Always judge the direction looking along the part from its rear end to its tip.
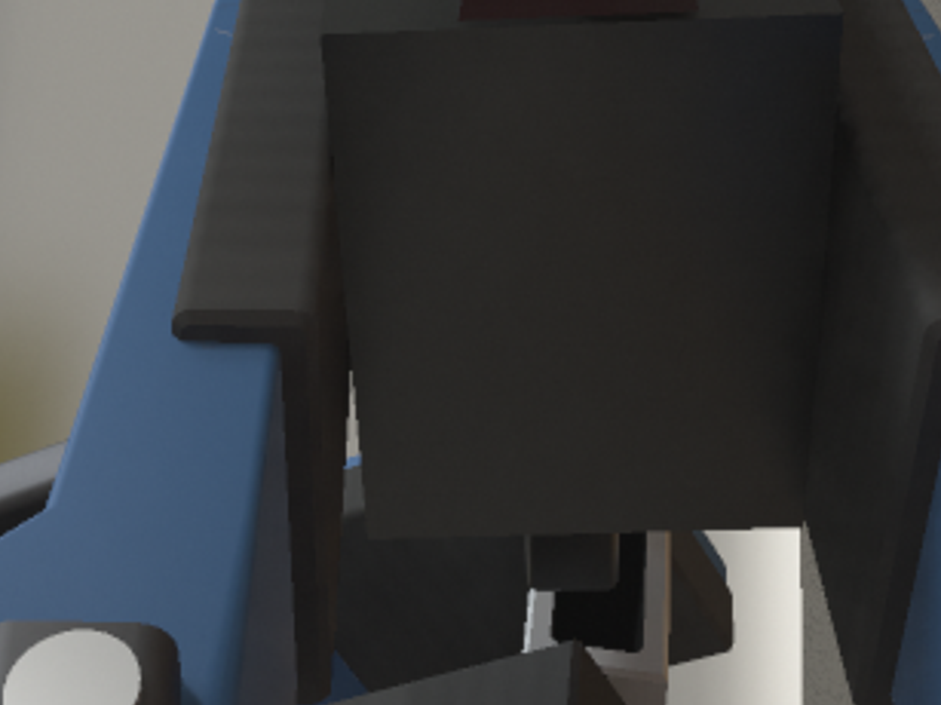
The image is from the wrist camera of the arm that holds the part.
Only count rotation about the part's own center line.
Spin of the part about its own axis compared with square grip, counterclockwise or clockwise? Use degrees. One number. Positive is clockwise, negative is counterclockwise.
0
